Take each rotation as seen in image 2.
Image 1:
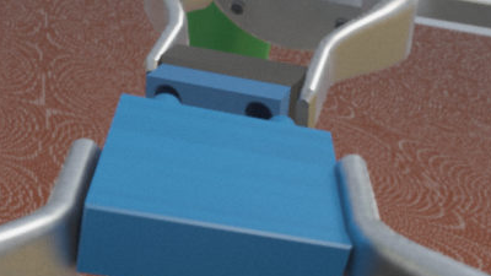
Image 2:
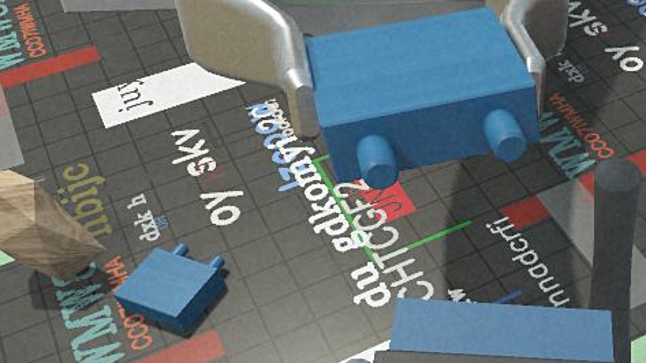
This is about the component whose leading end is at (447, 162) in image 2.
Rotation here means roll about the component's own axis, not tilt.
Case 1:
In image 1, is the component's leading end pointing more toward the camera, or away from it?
Away
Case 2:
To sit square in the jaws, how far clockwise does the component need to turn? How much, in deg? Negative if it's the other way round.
8
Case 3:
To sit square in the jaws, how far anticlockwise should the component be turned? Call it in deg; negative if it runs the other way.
-8
